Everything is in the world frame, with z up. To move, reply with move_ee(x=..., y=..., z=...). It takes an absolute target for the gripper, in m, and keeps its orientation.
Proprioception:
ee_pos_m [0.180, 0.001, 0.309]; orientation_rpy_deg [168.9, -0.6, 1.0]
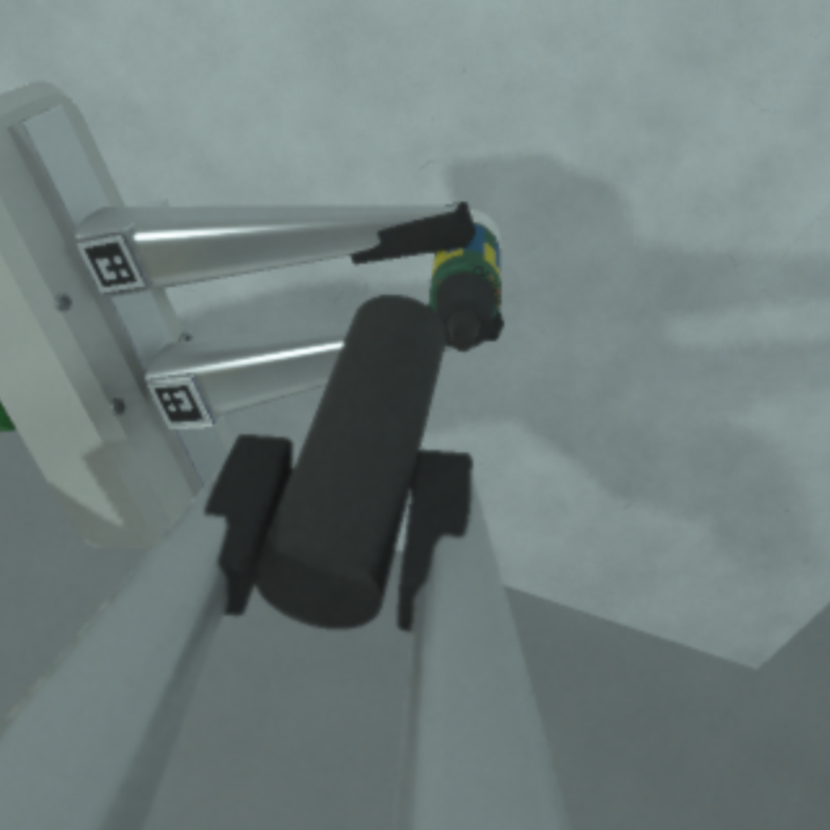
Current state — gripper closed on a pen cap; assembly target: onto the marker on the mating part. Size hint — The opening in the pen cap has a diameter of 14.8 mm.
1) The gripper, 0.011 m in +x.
move_ee(x=0.191, y=0.001, z=0.309)
